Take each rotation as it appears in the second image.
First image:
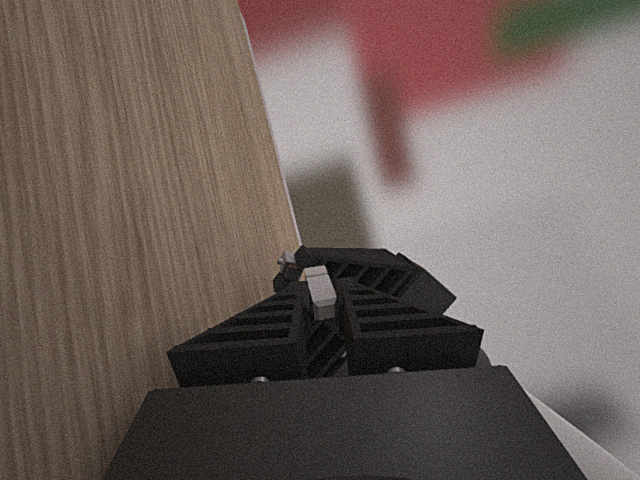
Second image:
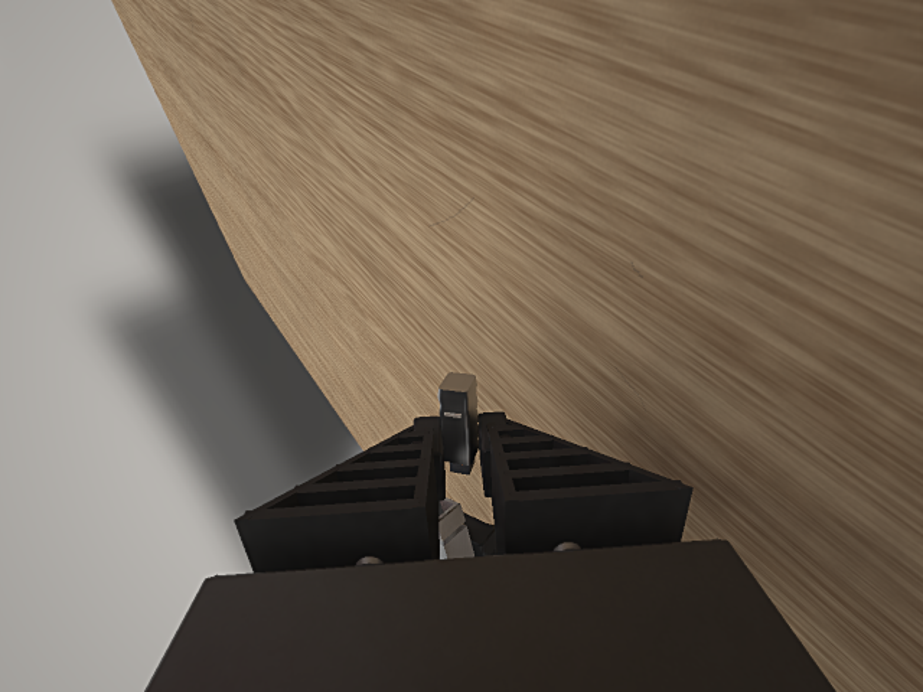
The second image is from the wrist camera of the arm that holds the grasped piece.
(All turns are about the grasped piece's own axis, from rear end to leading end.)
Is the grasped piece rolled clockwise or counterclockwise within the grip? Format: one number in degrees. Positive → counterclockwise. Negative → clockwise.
-19
